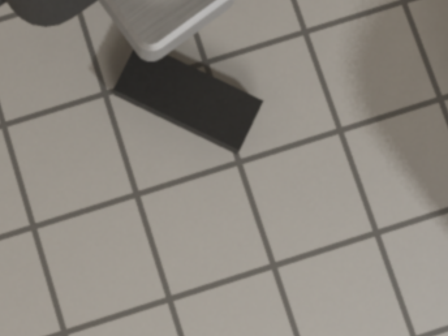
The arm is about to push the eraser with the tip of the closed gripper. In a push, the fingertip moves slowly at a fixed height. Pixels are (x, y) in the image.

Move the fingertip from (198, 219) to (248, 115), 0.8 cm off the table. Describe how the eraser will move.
It slides, and turns counterclockwise by about 35° (seen from above).
